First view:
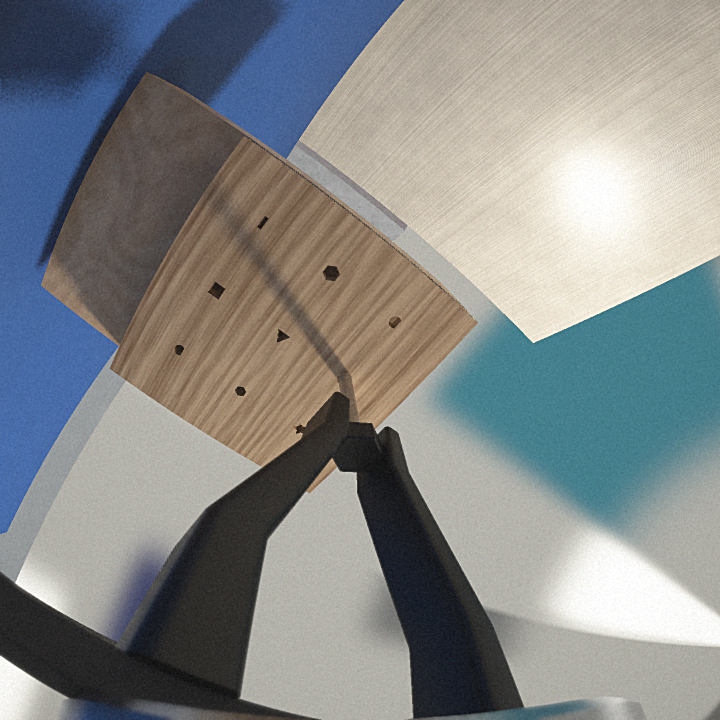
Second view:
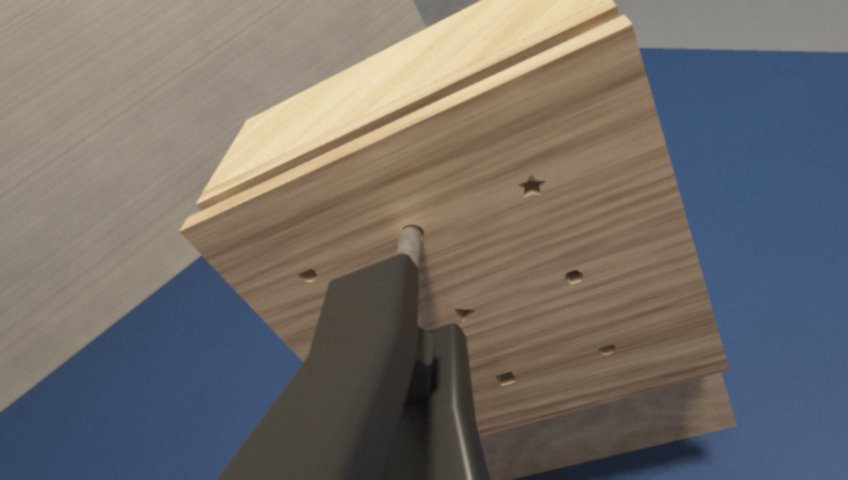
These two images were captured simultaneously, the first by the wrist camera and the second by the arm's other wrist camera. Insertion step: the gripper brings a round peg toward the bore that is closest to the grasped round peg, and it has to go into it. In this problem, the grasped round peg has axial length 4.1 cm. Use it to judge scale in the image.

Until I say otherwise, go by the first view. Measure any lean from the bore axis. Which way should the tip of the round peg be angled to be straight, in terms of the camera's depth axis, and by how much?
Away from the camera, 3°
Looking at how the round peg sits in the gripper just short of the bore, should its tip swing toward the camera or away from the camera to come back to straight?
Its tip should swing 3° away from the camera.
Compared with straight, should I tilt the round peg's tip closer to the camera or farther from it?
Farther from the camera.
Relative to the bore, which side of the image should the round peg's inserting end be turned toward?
Right
